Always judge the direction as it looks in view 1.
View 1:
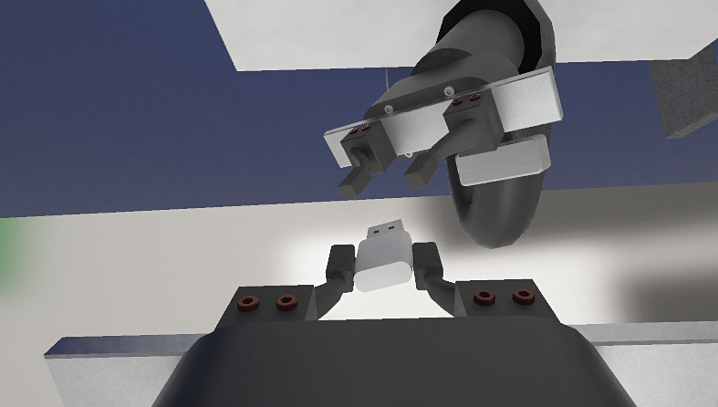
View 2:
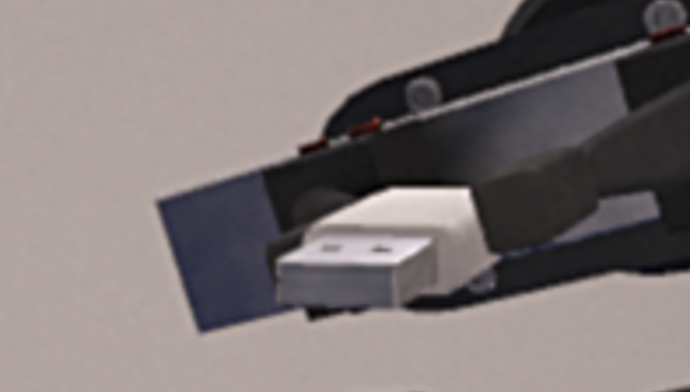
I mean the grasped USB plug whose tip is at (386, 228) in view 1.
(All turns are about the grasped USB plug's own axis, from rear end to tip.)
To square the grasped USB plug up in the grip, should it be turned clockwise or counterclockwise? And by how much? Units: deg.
16 degrees clockwise
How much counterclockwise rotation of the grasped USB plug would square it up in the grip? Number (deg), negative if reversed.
-16
